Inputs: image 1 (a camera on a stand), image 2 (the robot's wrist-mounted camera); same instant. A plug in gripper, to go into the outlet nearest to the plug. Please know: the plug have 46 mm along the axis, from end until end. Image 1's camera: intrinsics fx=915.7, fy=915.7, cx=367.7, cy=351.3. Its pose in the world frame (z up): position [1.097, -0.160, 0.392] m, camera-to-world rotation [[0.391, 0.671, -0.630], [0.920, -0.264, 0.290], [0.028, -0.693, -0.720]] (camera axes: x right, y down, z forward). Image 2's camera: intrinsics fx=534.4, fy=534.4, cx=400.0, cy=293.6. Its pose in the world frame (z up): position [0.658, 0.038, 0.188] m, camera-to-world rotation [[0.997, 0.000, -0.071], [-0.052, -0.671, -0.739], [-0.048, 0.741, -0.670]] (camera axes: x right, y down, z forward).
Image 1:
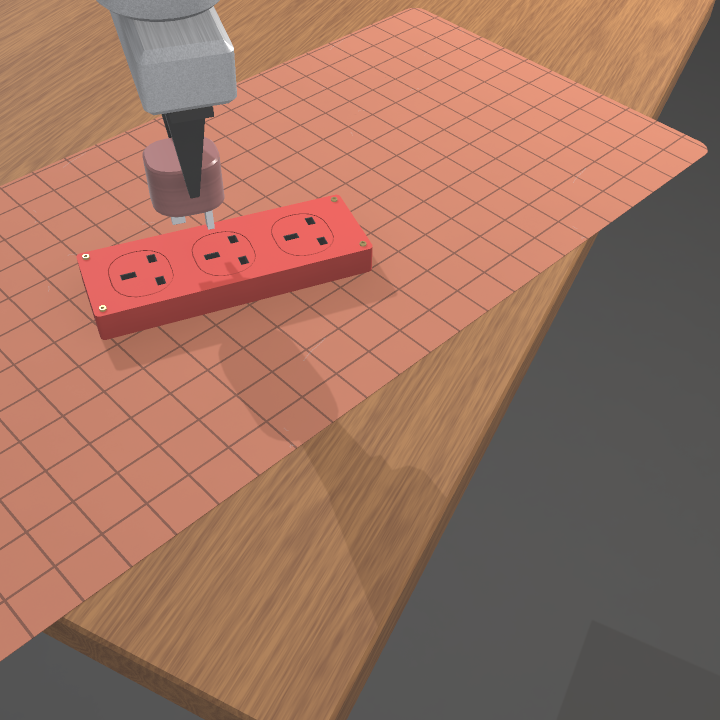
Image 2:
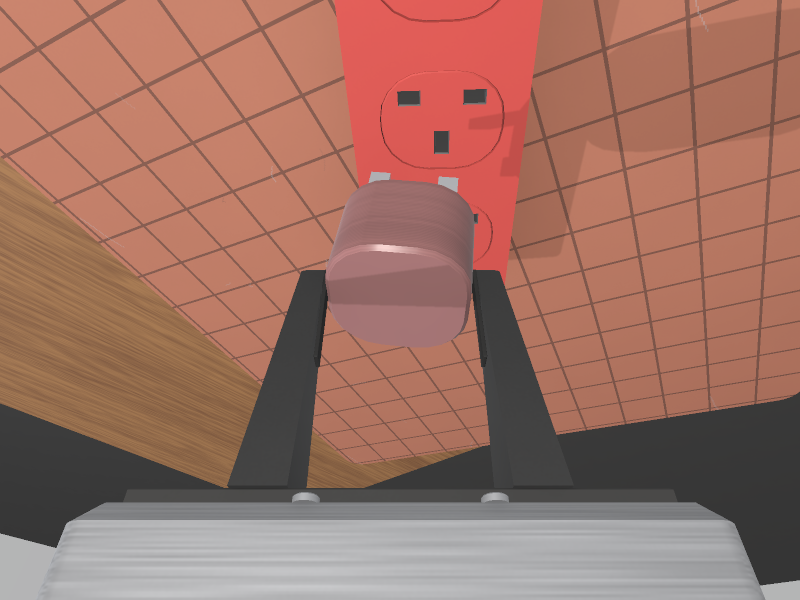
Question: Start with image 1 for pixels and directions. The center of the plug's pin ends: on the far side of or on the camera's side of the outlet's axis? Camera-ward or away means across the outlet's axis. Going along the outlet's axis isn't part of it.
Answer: far side
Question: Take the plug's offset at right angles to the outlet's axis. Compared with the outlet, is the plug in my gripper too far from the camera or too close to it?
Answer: It's too far from the camera.
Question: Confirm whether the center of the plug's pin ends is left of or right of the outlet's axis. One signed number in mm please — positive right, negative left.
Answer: -17.2
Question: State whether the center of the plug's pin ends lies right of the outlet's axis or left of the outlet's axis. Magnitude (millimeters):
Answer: left, 17.2 mm
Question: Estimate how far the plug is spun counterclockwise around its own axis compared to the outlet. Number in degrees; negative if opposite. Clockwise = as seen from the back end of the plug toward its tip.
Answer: -3
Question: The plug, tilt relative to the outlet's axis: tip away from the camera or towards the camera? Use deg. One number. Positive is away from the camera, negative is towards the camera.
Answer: -4
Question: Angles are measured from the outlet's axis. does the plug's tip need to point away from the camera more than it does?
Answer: yes
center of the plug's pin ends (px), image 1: (191, 220)
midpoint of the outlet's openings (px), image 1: (223, 253)
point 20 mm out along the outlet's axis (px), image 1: (220, 227)
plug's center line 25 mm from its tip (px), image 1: (185, 184)
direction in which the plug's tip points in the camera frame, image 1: [0.00, 0.74, 0.67]
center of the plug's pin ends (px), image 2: (414, 202)
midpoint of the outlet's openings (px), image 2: (441, 123)
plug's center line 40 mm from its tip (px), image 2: (399, 287)
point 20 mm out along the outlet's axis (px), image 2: (441, 156)
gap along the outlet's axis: 23.4 mm
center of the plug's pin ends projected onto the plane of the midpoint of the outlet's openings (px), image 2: (416, 162)
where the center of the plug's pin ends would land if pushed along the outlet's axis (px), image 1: (195, 249)
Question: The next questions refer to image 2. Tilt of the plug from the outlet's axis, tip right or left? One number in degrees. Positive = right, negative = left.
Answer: 4
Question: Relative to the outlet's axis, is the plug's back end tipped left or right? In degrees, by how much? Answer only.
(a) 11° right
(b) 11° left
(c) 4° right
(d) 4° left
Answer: d
